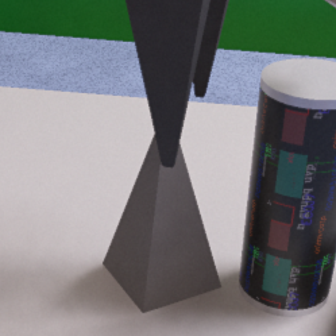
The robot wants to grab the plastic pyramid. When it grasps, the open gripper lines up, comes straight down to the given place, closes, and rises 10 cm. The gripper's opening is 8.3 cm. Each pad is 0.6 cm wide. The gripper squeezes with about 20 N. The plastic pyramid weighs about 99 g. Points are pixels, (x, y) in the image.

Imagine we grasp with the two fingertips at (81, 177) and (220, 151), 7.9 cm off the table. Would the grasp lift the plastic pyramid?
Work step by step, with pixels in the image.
Way in: clear.
The fingers overlap it by 2.6 cm from their tips.
Width at the pads: 1.8 cm
Once gripped, the pads press on it about 15° from head-on.
Weight: about 99 g
Center of mass: (162, 236), 0.0 cm horizontally from the middle of where it's gripped
The pads can hold that.
Answer: Yes
